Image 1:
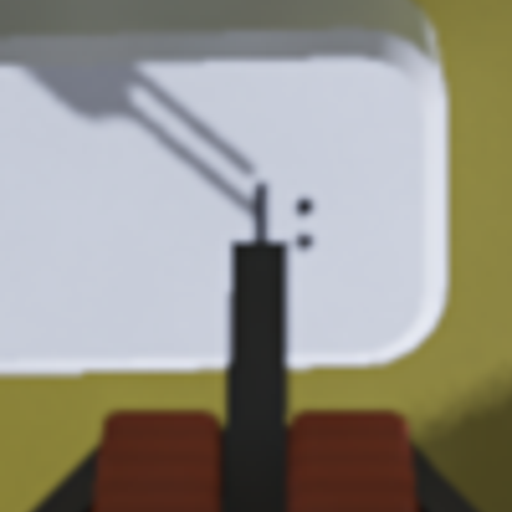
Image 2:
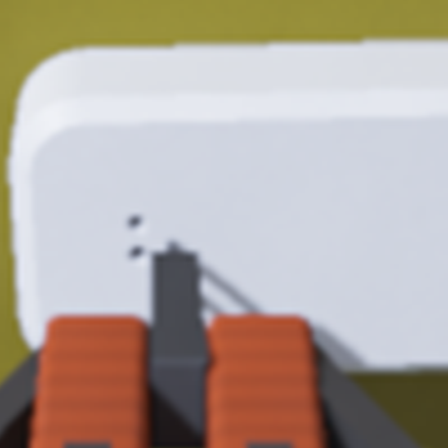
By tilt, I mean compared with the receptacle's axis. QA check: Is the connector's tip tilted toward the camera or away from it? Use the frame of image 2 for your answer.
The tip is tilted 11.4° away from the camera.

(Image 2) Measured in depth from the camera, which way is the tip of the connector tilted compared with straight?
Away from the camera

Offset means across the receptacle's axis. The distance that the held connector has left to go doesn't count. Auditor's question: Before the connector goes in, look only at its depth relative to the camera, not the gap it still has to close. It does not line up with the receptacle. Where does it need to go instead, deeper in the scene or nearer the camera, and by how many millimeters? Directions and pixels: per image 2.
Nearer the camera, 1.6 mm

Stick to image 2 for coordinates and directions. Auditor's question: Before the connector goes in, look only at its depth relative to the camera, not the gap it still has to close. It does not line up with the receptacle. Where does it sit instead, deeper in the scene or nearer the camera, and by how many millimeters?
Deeper in the scene, 1.6 mm

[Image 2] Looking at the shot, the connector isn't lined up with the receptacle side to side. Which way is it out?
Right
